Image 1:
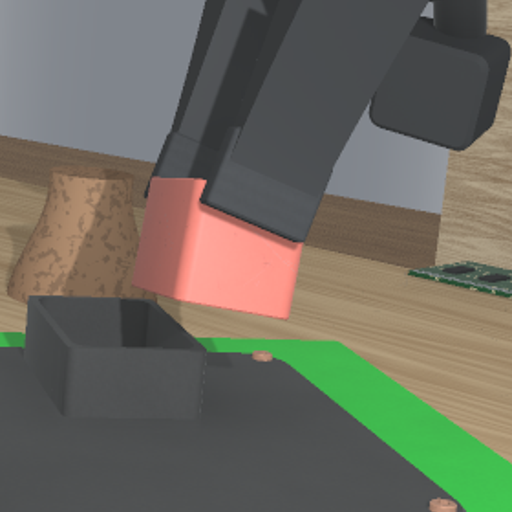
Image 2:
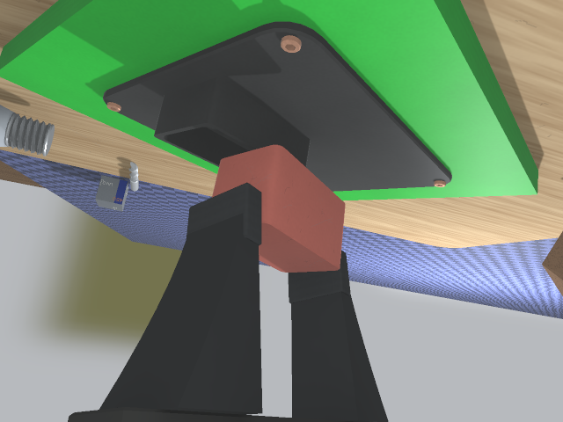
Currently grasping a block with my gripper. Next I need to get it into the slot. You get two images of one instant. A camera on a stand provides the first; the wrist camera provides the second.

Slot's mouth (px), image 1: (113, 321)
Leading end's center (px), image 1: (206, 302)
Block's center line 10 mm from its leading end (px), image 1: (215, 253)
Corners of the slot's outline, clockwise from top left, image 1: (35, 296), (146, 300), (198, 349), (74, 346)
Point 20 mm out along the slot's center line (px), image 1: (121, 225)
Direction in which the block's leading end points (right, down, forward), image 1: [-0.18, 0.98, 0.05]
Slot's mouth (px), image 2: (233, 157)
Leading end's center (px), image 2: (286, 183)
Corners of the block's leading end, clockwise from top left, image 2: (216, 159), (279, 142), (348, 205), (291, 213)
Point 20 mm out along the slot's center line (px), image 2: (222, 215)
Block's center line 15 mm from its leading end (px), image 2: (280, 226)
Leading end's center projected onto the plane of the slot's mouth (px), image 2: (290, 163)
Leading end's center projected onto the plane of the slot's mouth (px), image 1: (203, 335)

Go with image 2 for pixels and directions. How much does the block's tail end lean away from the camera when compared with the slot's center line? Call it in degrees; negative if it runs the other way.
-11

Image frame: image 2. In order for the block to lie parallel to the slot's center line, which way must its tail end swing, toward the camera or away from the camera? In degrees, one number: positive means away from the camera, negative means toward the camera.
11

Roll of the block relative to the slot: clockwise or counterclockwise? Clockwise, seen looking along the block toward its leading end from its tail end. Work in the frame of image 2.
Clockwise

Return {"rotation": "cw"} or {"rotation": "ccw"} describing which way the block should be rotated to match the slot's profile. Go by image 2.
{"rotation": "ccw"}

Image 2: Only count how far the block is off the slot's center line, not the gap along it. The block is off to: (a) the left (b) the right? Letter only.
b

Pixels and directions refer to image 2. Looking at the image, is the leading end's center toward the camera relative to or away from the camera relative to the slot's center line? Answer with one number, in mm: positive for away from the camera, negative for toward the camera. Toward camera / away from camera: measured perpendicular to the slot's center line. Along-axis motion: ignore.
-4.8

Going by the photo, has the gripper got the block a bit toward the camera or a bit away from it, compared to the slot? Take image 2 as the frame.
A bit toward the camera, 4.8 mm.

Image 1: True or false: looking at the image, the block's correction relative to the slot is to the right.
False

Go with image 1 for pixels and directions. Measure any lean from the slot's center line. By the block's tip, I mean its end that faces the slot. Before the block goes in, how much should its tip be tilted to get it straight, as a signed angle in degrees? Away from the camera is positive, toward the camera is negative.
+10°

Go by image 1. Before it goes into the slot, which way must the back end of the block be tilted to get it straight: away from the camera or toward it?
The back end must be tilted 10° toward the camera.

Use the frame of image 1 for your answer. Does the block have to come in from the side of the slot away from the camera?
No

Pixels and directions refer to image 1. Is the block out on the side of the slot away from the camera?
No
